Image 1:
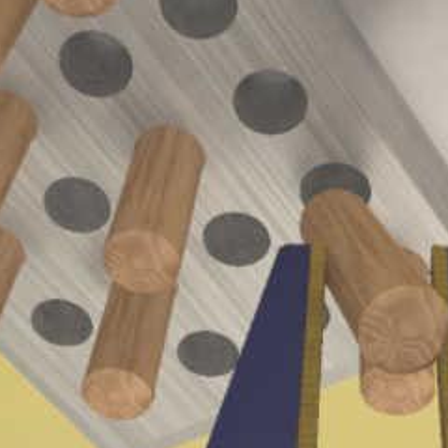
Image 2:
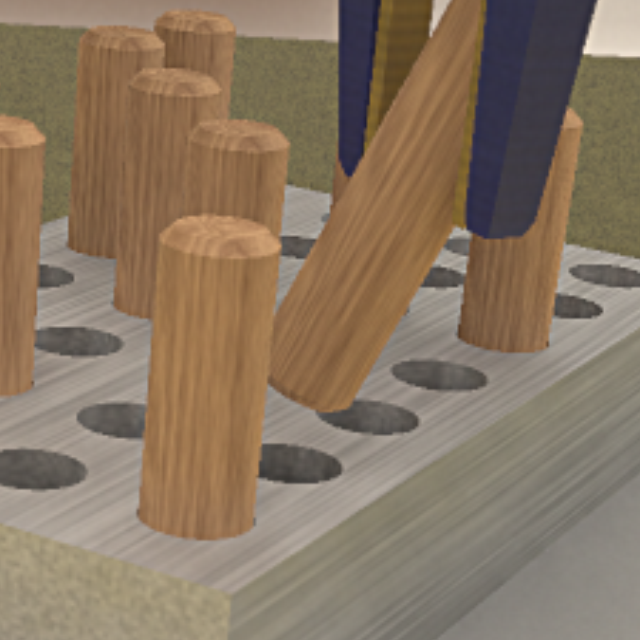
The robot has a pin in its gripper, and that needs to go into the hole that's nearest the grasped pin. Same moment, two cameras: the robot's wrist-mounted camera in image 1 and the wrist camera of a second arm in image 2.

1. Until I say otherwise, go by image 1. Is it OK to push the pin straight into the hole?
Not yet. Tilt the pin's rear end 12° left and 20° to the far side, pivoting on its tip. Then slide it straight in.
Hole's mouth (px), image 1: [335, 192]
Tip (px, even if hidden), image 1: [333, 221]
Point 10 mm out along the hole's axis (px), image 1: [333, 225]
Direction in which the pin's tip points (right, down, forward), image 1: [-0.09, -0.29, 0.95]
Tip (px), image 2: [296, 388]
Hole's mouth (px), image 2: [287, 463]
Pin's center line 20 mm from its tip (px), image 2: [383, 237]
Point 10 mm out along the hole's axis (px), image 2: [296, 381]
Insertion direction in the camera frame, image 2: [-0.07, 0.89, 0.44]
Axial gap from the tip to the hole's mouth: 9.1 mm
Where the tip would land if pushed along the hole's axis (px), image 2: [288, 463]
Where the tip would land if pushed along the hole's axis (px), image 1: [335, 192]
